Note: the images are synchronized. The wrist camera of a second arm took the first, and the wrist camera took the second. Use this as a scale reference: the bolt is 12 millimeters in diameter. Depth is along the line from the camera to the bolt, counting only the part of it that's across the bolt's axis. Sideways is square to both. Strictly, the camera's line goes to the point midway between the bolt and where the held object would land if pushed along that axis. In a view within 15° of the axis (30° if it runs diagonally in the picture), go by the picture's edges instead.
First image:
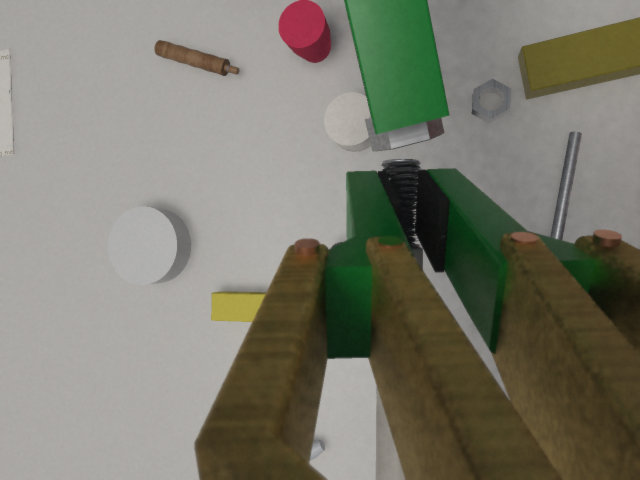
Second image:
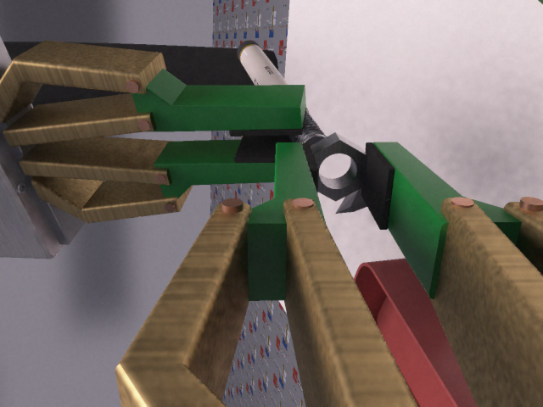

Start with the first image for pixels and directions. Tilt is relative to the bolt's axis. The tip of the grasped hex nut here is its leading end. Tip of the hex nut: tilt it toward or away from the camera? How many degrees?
Toward, 15°
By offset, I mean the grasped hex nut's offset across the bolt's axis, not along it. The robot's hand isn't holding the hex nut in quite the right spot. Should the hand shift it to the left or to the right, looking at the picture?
It should shift it to the left.
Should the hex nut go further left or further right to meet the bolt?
left
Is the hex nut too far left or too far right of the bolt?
right
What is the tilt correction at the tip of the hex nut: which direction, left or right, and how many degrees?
Left, 13°
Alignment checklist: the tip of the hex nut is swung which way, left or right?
right
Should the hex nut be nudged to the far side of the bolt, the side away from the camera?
No
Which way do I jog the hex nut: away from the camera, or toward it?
toward
